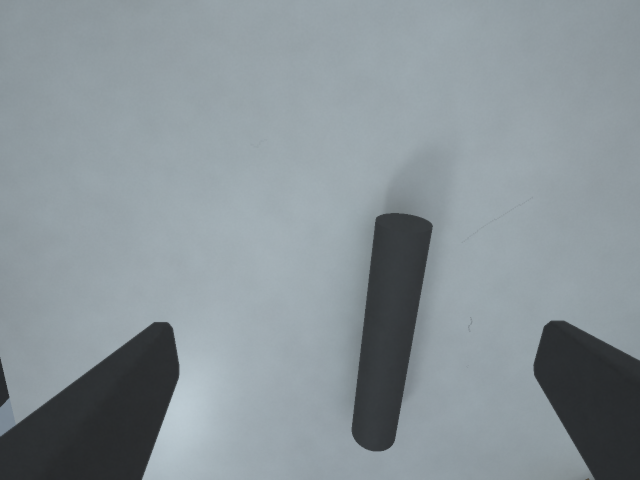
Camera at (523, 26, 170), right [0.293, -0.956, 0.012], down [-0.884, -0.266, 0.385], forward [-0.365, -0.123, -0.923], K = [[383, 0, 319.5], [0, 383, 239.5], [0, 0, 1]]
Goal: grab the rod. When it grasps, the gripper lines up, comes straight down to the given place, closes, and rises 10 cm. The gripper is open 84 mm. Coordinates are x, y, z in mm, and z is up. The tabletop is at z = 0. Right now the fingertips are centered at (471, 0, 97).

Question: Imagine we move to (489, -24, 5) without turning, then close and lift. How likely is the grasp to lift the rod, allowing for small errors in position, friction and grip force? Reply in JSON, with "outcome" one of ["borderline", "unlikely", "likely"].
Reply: {"outcome": "unlikely"}

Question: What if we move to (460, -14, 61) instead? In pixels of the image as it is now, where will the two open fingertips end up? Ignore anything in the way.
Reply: (248, 313) and (499, 312)

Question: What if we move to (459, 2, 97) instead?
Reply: (160, 387) and (506, 385)
